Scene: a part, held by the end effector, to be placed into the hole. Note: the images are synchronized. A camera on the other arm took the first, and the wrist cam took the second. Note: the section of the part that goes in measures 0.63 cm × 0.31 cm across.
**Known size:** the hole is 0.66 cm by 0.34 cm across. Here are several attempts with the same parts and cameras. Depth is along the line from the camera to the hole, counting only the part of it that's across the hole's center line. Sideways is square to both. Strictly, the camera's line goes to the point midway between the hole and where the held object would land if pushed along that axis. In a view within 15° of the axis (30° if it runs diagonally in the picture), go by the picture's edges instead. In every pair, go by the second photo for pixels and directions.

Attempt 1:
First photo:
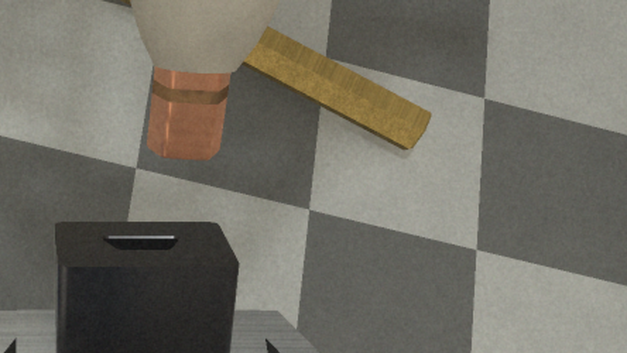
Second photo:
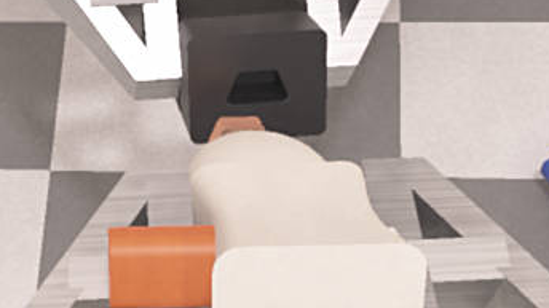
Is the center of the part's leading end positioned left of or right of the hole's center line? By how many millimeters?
Left, 4 mm
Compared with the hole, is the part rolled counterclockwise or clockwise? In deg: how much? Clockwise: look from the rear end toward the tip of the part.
Clockwise, 3°
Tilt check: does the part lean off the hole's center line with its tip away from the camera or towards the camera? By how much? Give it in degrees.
Away, 4°
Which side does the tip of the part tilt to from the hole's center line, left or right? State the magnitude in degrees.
Right, 1°
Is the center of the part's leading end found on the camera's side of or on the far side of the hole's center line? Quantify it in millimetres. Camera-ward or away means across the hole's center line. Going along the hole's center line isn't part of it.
0 mm
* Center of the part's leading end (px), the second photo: [238, 131]

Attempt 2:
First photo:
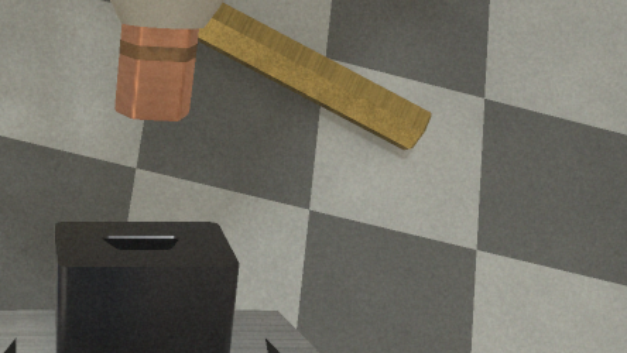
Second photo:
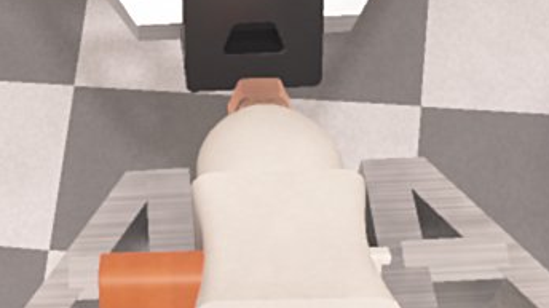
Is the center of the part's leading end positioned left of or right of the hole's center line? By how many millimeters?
Left, 1 mm
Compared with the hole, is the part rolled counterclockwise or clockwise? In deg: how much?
0°
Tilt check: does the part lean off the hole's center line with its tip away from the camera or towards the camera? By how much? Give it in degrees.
Away, 1°
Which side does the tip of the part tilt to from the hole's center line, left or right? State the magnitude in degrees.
Right, 3°
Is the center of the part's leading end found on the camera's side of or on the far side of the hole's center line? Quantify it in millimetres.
Far side, 1 mm
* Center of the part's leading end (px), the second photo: [259, 91]

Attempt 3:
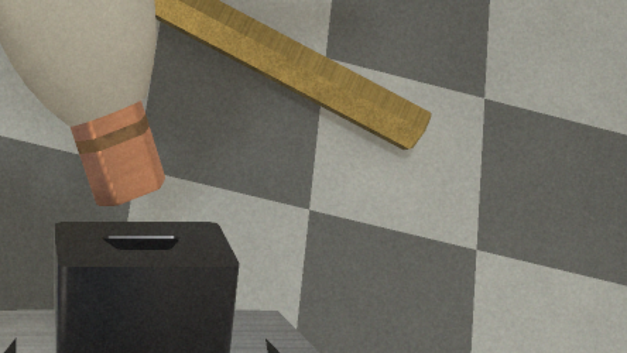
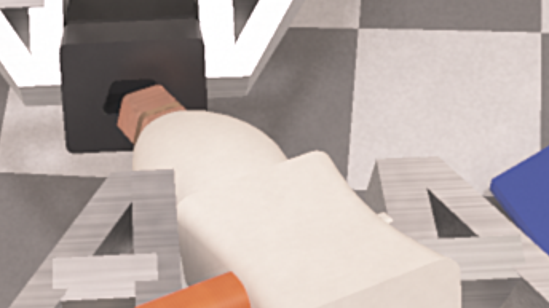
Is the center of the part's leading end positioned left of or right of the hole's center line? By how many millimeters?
Right, 1 mm
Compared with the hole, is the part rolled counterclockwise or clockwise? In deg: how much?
Counterclockwise, 8°
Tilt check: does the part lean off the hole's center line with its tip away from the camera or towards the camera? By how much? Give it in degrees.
Towards, 6°
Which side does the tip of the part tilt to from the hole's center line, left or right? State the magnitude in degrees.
Left, 20°
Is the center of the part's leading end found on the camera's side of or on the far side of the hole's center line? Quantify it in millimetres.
Camera's side, 1 mm
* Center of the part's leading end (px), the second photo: [143, 103]

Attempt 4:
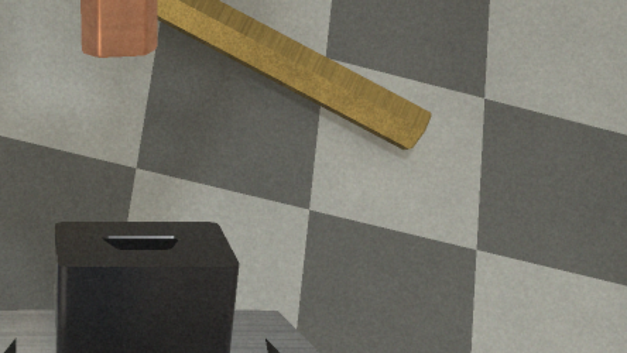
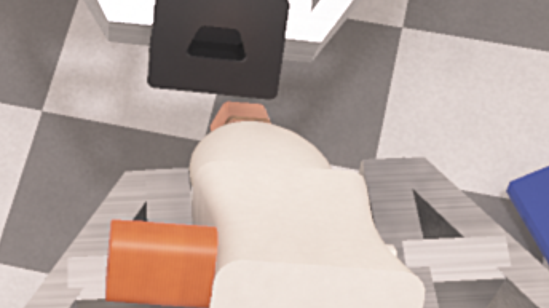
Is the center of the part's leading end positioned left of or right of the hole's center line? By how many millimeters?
Right, 1 mm
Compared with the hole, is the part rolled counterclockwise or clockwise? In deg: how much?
0°
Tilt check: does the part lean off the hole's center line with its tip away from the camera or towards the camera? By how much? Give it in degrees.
Towards, 1°
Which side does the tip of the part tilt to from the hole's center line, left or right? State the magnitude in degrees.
Left, 3°
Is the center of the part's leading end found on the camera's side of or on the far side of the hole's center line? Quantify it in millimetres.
Far side, 4 mm
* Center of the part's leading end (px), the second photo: [242, 116]

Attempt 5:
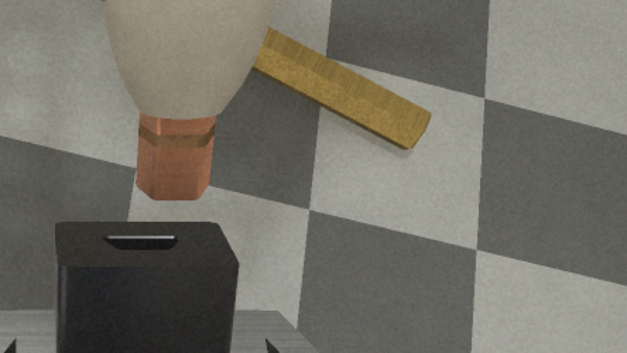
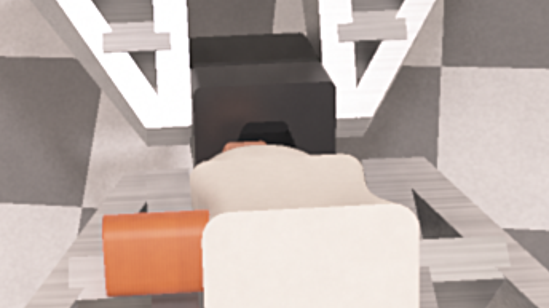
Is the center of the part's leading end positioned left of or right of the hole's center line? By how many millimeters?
Left, 3 mm
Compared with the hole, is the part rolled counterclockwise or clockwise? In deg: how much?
0°
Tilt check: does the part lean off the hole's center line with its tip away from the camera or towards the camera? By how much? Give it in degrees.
Away, 8°
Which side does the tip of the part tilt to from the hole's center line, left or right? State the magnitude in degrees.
Left, 3°
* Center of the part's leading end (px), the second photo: [245, 156]
